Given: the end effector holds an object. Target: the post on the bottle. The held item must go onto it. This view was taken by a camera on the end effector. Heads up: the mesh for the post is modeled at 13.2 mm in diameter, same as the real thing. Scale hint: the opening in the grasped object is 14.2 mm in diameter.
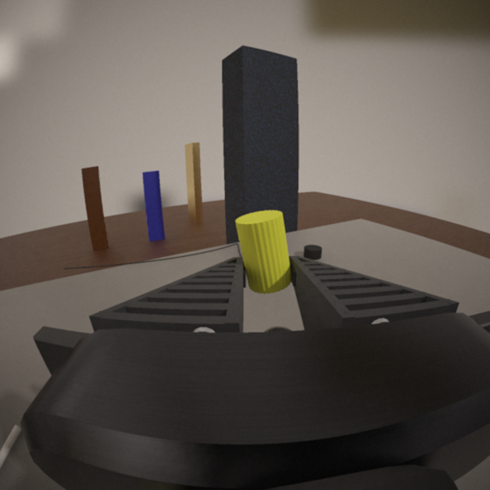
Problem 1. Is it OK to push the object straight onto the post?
No. Swing the object's top 9.5° right, pivoting on its lower end. Shift the object 4.7 mm right and 19.6 mm toward the camera. Then guide it straight on.
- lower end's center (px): [270, 282]
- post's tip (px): [279, 335]
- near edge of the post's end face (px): [278, 346]
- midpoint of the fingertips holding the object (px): [266, 263]
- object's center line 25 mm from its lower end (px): [260, 228]
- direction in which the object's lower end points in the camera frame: [0.18, 0.92, 0.34]
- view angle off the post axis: 51.4°
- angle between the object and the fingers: 88.3°
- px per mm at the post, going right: 2.5
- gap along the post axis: 14.0 mm
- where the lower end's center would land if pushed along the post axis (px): [269, 309]
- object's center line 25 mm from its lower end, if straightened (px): [271, 227]
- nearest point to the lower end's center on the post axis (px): [280, 306]
